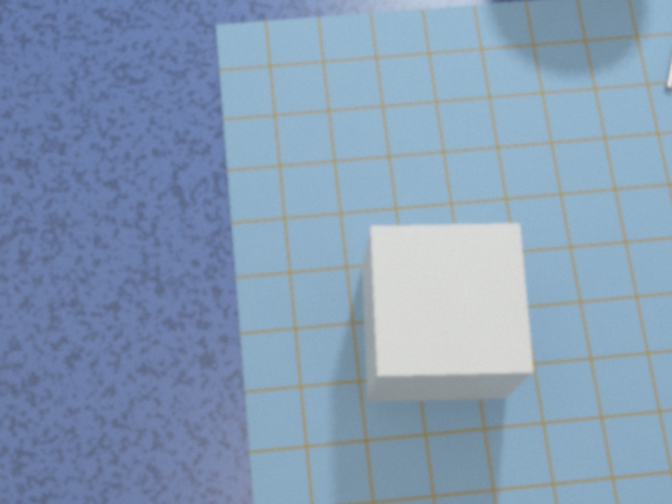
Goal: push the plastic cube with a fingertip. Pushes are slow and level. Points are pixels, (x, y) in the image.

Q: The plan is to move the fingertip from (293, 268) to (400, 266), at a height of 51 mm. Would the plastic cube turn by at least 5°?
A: Yes.

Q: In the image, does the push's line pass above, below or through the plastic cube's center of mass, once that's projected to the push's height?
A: Above it

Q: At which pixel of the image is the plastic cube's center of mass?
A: (441, 315)
